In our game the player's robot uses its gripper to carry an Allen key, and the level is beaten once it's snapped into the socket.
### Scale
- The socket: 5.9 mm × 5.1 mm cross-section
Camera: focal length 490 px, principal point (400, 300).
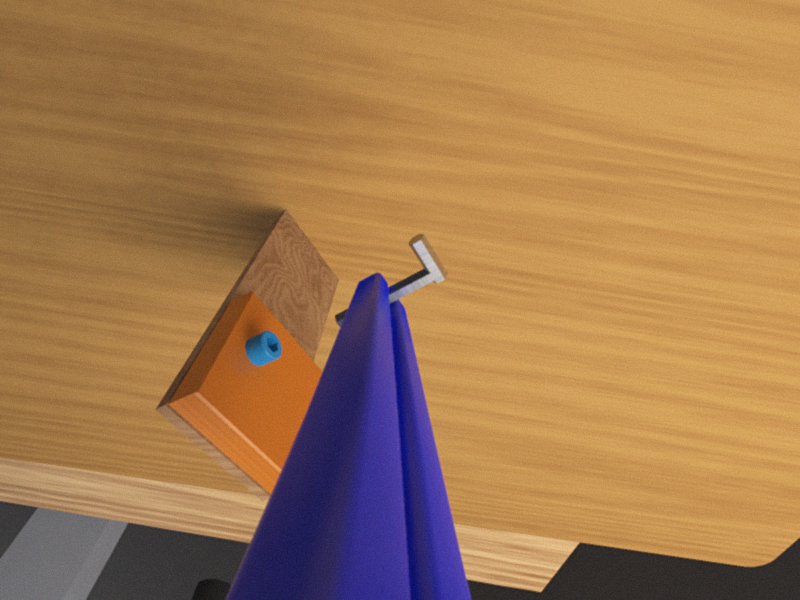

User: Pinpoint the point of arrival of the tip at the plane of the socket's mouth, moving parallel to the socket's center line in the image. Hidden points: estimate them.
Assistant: (269, 353)
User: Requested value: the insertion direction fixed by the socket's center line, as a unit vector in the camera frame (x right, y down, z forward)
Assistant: [-0.86, 0.39, 0.33]
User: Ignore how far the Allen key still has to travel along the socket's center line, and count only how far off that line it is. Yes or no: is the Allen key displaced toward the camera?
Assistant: Yes
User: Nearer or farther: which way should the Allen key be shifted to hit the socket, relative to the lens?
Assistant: Farther
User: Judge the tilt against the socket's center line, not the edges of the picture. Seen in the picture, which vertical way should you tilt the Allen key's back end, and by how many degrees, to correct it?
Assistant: Down, 3°
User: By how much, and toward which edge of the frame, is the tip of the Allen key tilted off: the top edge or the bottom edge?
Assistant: 3° toward the bottom edge
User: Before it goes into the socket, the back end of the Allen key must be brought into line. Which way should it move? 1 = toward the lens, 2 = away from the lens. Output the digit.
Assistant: 1
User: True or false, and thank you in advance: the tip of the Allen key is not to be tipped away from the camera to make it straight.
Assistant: False
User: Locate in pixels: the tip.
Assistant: (338, 321)
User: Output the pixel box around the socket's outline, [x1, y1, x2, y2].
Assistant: [266, 336, 277, 352]
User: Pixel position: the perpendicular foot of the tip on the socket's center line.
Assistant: (340, 313)
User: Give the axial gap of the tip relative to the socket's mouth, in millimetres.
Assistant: 27
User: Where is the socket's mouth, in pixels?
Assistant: (272, 344)
